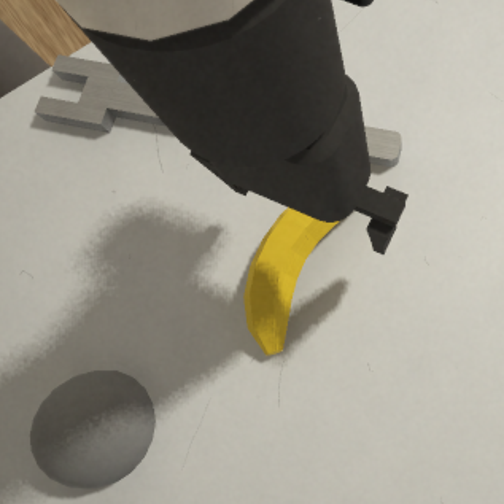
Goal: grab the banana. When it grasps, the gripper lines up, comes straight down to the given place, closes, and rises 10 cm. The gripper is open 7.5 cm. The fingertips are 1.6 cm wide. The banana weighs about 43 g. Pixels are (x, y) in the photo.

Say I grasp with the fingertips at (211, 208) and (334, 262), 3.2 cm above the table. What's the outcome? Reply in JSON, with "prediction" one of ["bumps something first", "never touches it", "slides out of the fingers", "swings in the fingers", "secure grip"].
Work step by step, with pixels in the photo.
Way in: clear.
Between the pads: nothing. They close 0.7 cm short of it.
Answer: {"prediction": "never touches it"}
